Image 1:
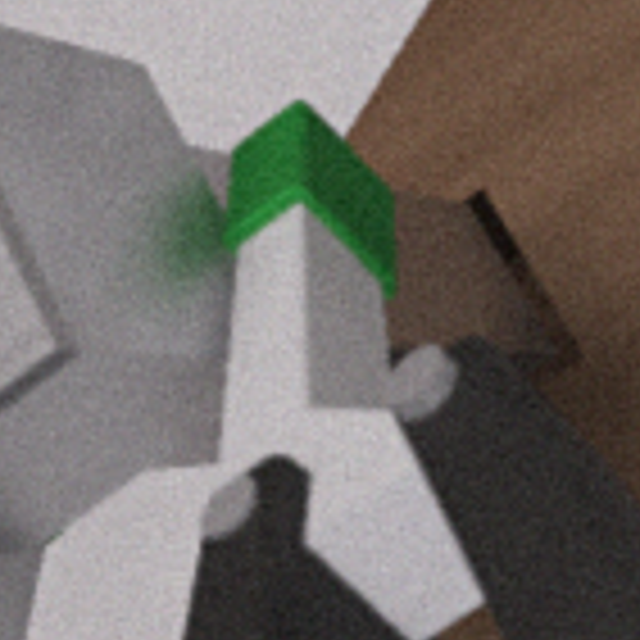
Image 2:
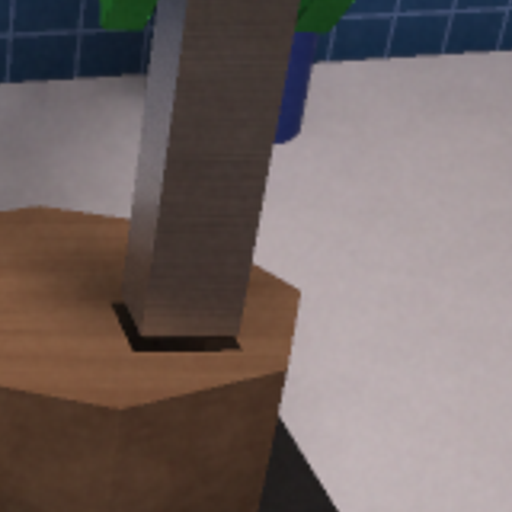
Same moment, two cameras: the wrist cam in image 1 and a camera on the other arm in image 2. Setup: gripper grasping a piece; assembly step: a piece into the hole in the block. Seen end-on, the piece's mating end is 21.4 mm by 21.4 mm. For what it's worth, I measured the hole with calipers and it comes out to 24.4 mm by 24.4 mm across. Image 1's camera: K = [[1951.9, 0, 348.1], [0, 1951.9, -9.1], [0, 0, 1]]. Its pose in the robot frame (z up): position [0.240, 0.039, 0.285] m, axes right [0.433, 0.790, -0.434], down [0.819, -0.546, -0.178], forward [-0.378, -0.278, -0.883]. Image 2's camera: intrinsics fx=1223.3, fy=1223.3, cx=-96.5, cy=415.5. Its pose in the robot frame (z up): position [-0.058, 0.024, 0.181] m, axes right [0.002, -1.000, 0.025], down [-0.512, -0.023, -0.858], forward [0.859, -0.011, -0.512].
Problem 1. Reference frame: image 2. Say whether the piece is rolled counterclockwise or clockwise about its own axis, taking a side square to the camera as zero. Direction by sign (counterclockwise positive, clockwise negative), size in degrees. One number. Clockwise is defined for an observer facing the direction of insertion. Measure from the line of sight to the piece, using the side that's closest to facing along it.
18
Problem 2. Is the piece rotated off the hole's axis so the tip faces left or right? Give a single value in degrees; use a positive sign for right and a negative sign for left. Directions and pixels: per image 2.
0
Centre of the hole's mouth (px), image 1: [454, 324]
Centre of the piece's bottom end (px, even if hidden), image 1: [447, 325]
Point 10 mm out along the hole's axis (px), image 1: [422, 322]
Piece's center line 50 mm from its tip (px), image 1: [253, 313]
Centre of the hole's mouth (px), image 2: [174, 325]
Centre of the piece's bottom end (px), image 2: [177, 319]
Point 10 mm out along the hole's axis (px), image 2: [180, 285]
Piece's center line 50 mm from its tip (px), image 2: [211, 97]
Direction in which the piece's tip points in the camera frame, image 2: [-0.02, 0.86, 0.51]
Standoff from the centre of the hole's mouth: 1.7 mm
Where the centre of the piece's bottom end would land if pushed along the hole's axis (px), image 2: [176, 325]
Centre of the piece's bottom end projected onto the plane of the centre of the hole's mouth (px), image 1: [452, 326]
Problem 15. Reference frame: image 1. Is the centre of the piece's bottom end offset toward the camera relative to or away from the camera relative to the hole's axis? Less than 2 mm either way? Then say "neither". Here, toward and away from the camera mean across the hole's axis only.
neither
